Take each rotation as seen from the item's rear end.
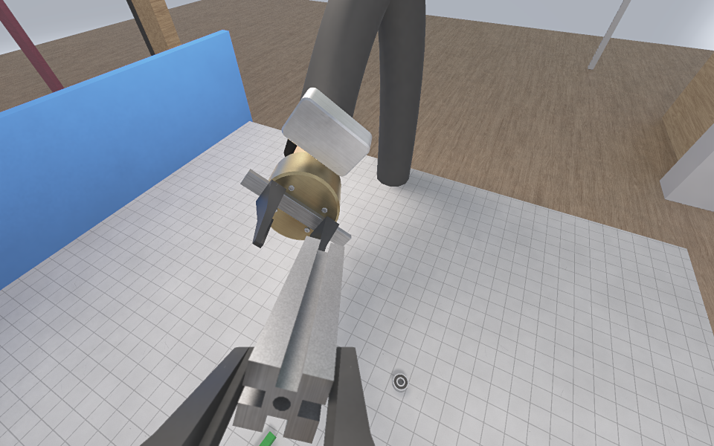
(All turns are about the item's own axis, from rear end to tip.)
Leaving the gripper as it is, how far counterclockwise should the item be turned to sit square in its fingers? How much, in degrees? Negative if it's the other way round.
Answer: 17
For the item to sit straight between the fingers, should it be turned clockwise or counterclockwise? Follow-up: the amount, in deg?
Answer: 17° counterclockwise
